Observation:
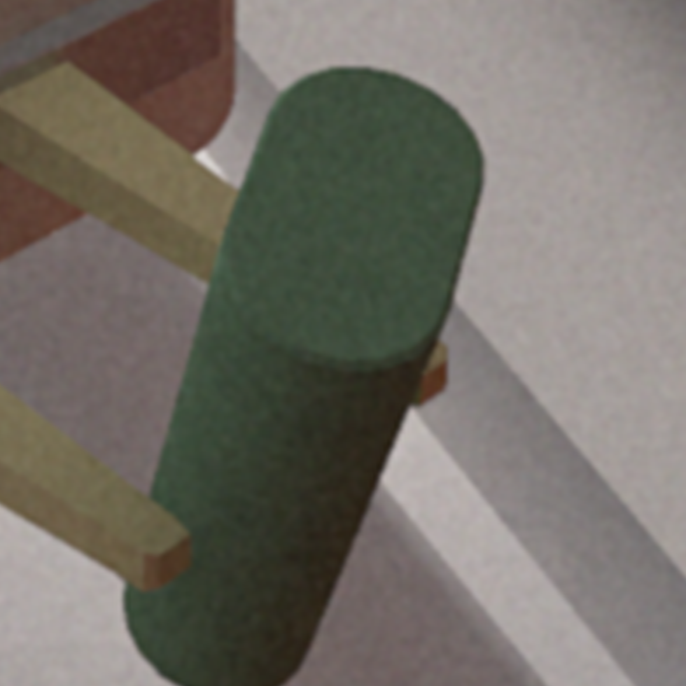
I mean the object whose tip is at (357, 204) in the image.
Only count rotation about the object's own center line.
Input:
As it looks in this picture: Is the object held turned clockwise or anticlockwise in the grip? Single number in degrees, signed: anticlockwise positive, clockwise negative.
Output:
31
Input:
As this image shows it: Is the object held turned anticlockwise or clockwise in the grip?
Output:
anticlockwise
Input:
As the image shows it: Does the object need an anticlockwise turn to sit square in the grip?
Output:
no
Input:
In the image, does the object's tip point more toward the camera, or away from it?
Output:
toward
